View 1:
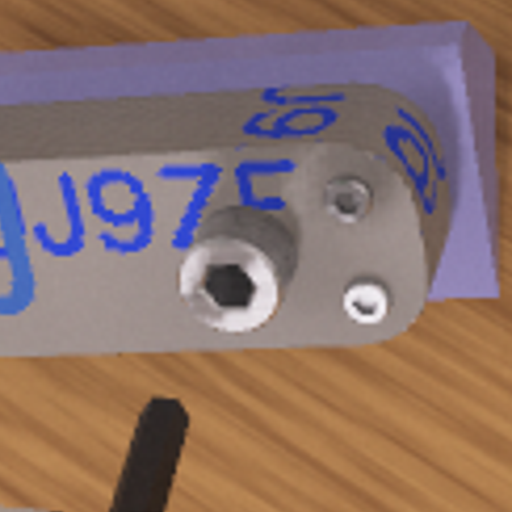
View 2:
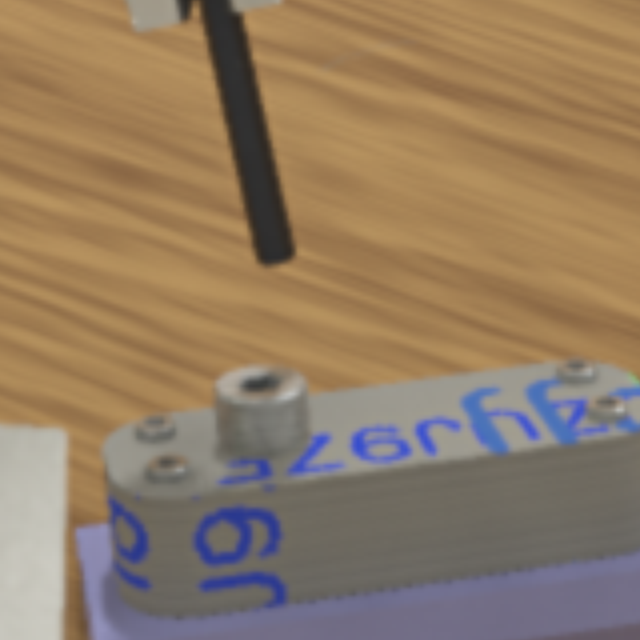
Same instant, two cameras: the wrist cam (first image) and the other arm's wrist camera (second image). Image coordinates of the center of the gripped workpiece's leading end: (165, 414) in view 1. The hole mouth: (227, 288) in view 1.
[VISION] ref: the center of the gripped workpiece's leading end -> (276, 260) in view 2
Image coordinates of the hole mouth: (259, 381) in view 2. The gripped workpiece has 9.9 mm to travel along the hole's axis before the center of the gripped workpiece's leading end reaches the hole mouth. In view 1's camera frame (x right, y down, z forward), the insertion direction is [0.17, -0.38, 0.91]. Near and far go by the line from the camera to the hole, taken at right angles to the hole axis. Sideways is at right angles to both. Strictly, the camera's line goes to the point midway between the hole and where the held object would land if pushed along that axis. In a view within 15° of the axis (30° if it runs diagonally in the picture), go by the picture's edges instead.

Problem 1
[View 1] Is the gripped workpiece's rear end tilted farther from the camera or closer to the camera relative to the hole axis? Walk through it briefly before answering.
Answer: If it were straight, the gripped workpiece would be seen about 40° from end-on
It's seen about 36° from end-on
Its rear end leans 40 - 36 = 4° closer to the camera, so its leading end points farther from the camera
=> closer

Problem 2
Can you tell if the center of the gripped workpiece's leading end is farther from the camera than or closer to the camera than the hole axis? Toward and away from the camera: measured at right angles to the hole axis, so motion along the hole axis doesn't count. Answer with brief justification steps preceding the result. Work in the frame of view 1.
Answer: View 1: leading end at (165, 414), hole at (227, 288)
View 2: leading end at (276, 260), hole at (259, 381)
Let g be the gap along the axis, d the offset away from view 1's camera, and s the offset to the right in view 1
s ≈ 0.2 mm
In view 1 it looks 10.9 mm out along the axis: 0.58 g + 0.81 d = 10.9
In view 2 it looks 11.3 mm out along the axis: 0.93 g + 0.33 d + 0.17 s = 11.3
Solving: g = 9.8 mm, d = 6.4 mm
=> farther

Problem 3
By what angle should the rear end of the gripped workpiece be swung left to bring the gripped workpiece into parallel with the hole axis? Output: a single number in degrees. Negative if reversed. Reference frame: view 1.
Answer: 6

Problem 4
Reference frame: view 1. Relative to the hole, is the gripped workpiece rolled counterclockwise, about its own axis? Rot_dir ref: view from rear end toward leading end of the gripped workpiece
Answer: no

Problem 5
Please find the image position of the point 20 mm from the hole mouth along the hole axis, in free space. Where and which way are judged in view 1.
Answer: (153, 434)

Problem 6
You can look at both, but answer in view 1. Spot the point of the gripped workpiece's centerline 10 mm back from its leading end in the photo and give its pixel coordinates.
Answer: (142, 492)

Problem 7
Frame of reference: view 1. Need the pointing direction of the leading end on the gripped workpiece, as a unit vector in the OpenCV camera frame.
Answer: [0.03, -0.36, 0.93]

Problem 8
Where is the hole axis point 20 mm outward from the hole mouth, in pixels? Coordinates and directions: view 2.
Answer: (242, 179)

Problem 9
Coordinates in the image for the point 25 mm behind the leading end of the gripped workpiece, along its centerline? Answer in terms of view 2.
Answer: (221, 15)

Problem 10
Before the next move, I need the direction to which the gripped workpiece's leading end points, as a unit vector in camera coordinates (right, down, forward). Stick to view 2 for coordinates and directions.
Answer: [0.22, 0.97, 0.14]

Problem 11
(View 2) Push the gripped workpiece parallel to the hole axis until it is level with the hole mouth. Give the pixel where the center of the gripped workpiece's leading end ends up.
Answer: (284, 357)

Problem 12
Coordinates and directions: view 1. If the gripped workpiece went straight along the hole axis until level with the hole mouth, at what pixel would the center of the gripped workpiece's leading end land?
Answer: (201, 344)

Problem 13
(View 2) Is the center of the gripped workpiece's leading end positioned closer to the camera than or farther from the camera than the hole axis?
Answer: farther

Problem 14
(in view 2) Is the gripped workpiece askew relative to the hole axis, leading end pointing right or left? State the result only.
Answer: right

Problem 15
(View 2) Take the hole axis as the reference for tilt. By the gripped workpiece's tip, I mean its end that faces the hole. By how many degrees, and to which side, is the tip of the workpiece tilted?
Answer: 8° to the right
